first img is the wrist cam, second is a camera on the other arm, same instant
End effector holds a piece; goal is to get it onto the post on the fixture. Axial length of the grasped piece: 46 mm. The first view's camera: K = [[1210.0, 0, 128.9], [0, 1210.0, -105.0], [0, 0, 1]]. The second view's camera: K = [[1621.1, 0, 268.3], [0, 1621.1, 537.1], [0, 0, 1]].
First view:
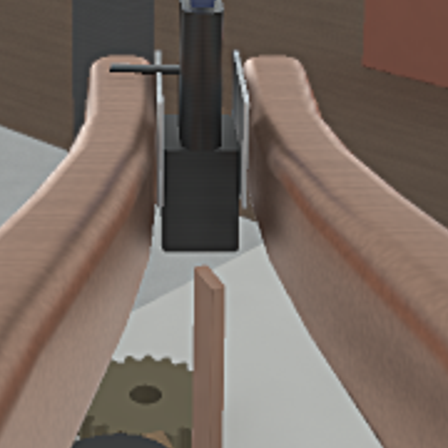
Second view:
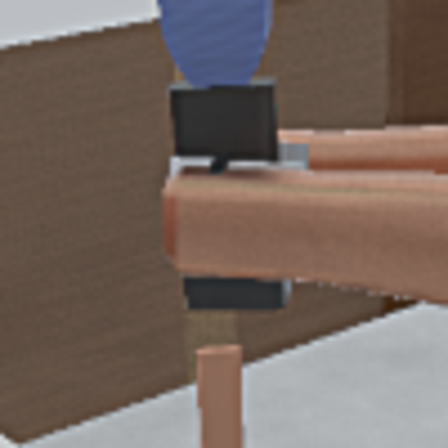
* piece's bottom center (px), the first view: (197, 230)
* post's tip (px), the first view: (209, 277)
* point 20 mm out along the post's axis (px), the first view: (211, 122)
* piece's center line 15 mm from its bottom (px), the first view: (199, 108)
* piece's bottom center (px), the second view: (239, 300)
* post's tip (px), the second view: (218, 349)
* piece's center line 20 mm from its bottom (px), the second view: (226, 147)
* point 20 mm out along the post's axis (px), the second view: (213, 203)
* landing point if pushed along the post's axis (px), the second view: (240, 355)
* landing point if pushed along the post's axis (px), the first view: (196, 290)
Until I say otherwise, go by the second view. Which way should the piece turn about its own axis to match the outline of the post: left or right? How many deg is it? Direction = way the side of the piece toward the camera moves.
20° right
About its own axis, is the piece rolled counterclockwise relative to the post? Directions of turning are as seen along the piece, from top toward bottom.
no
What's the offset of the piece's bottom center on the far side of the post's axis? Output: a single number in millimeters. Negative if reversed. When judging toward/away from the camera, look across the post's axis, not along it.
-2
